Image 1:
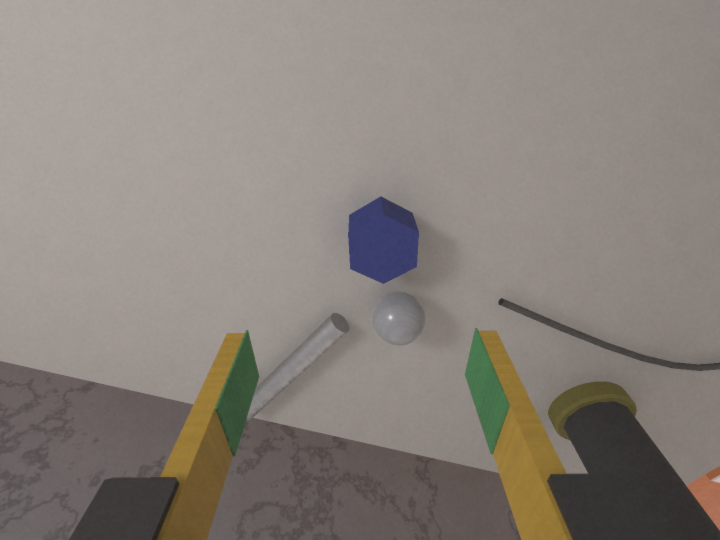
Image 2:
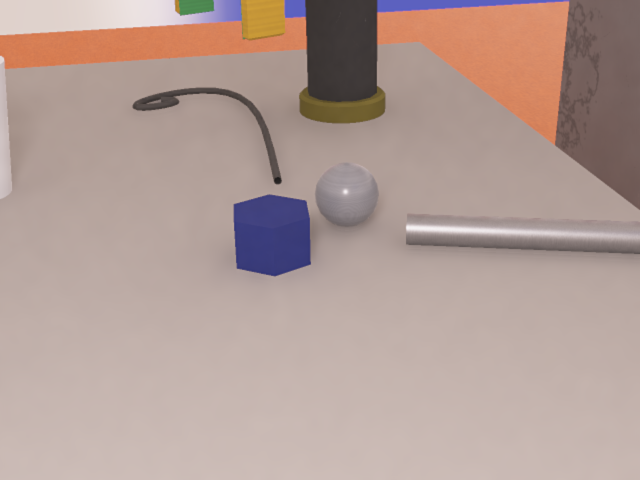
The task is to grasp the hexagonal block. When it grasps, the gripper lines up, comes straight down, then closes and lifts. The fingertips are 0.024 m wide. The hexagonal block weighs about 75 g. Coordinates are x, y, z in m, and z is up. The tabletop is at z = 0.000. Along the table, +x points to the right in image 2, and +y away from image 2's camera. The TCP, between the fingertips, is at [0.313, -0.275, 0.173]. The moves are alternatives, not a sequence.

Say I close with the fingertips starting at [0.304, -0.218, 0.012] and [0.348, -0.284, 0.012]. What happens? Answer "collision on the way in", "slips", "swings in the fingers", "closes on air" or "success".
success

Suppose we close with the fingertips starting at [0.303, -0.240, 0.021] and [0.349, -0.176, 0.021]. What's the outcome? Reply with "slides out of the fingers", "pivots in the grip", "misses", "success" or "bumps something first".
bumps something first

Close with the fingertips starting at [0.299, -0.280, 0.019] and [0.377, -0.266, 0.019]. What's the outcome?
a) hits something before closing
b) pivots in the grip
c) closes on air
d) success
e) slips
e

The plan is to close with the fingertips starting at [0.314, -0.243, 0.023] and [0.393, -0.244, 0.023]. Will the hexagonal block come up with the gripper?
No

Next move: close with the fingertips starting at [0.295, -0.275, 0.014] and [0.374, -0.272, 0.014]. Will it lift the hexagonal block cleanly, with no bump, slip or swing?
No

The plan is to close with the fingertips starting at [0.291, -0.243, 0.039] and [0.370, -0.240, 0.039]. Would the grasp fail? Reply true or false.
true

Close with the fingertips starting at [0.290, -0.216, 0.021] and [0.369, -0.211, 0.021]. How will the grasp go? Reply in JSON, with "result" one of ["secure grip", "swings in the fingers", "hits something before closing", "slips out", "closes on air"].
{"result": "hits something before closing"}

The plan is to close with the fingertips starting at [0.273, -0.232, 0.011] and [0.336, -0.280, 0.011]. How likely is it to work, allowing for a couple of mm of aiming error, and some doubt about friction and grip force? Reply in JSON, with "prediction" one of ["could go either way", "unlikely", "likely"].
{"prediction": "could go either way"}
